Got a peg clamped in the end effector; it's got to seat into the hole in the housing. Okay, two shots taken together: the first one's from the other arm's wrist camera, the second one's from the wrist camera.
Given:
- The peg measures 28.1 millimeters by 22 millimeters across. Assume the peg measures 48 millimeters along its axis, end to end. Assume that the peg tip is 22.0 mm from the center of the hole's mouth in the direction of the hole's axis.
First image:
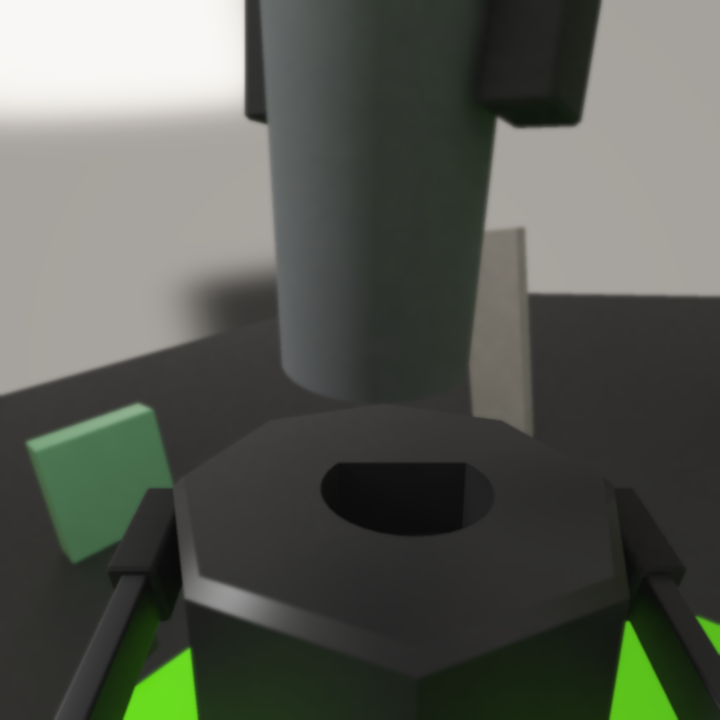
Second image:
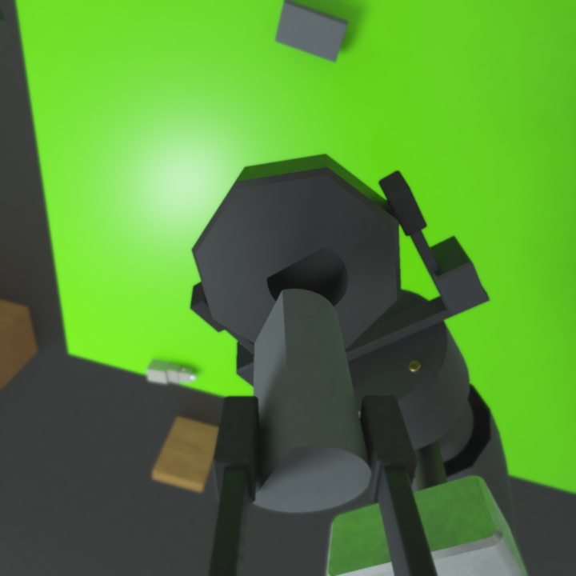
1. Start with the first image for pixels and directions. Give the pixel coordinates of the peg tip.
(374, 357)

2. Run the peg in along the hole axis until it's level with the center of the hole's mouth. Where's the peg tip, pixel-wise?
(373, 487)

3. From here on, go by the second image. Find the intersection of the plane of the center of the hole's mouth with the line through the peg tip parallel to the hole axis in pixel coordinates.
(295, 288)

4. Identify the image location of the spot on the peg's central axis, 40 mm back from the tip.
(301, 446)

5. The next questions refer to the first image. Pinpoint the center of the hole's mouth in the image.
(406, 485)

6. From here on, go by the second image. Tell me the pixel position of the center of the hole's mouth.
(307, 280)

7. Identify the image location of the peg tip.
(292, 325)

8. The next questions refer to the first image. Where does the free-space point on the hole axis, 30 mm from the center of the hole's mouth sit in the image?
(411, 304)

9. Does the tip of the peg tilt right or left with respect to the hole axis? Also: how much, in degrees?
Left, 1°

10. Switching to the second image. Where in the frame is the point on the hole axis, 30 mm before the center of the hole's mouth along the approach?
(305, 332)

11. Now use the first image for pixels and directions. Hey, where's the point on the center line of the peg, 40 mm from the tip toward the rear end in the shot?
(382, 50)

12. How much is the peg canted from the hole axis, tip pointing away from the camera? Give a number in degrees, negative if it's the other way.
10

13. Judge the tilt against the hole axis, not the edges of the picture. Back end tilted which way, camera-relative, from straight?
Toward the camera.

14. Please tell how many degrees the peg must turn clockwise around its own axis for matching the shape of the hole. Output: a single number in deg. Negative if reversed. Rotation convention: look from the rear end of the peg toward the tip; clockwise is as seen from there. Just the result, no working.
35

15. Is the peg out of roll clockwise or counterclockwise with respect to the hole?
Counterclockwise

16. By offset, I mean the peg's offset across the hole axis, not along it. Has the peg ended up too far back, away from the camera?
No

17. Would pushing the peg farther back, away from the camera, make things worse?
No

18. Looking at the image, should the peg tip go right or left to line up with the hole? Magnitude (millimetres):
Right, 5.3 mm

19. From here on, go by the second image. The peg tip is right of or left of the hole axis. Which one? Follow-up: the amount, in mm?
Left, 4.1 mm
